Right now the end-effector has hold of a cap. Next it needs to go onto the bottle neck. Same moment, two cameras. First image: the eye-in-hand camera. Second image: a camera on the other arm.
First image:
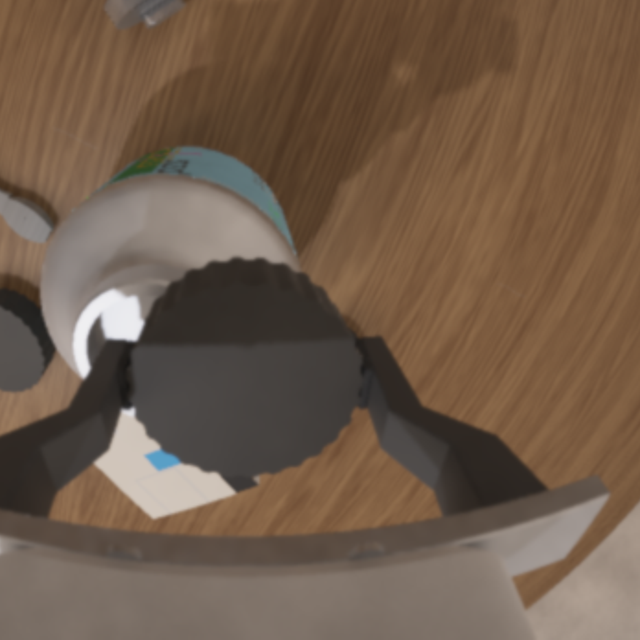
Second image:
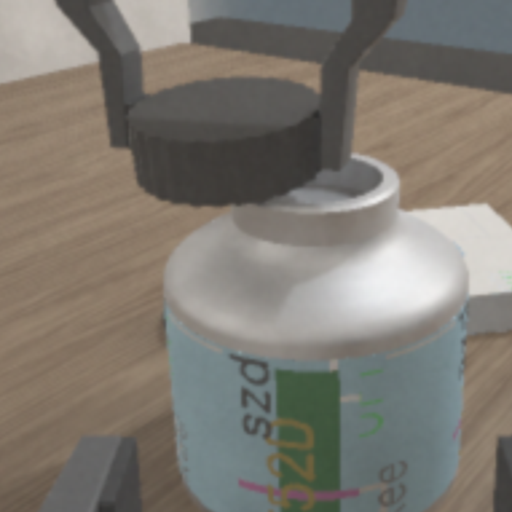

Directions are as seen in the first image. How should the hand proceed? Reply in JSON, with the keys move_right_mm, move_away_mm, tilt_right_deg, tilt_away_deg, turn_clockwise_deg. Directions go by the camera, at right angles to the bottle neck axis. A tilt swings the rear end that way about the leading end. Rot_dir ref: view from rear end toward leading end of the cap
{"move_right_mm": -24.0, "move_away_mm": 7.5, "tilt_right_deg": 0, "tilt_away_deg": 4, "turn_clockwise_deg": 0}
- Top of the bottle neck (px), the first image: (154, 359)
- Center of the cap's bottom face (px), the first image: (243, 354)
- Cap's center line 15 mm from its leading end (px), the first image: (245, 384)
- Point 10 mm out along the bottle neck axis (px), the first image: (148, 380)
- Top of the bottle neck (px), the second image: (314, 176)
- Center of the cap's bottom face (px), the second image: (231, 165)
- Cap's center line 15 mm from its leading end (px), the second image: (226, 118)
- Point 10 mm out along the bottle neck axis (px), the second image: (313, 144)
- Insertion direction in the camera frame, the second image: [0.02, 0.94, 0.35]
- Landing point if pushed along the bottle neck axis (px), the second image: (231, 172)
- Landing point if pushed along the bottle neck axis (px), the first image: (243, 350)
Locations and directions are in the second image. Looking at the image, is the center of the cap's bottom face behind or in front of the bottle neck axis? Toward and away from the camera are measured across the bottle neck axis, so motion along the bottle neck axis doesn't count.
Behind
